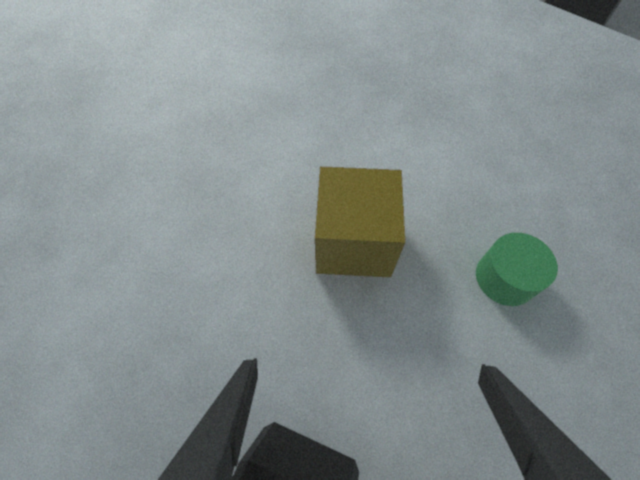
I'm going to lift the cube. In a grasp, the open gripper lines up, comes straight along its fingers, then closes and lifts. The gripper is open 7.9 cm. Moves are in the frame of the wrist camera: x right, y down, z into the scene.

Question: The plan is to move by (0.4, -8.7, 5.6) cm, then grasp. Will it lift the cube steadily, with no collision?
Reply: No

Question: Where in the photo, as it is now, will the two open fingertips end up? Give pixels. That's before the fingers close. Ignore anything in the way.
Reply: (284, 158) and (442, 161)

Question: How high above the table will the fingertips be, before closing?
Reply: 4.4 cm

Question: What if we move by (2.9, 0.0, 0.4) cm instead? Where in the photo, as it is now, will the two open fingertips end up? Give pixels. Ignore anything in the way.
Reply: (338, 363) and (554, 369)

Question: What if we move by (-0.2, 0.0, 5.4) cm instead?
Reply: (271, 331) and (430, 335)
